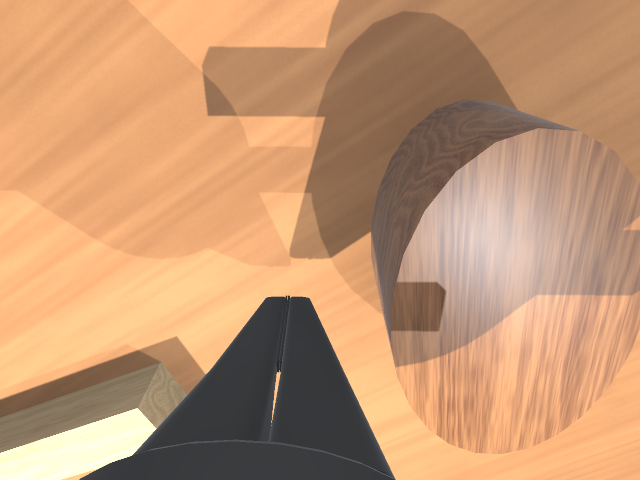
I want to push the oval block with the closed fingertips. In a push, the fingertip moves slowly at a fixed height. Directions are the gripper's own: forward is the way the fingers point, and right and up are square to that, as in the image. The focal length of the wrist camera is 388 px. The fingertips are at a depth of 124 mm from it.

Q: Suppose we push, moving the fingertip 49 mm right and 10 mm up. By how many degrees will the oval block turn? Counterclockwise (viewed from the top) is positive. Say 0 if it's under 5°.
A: 0

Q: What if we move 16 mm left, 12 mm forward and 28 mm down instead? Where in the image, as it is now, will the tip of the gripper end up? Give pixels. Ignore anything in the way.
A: [251, 343]
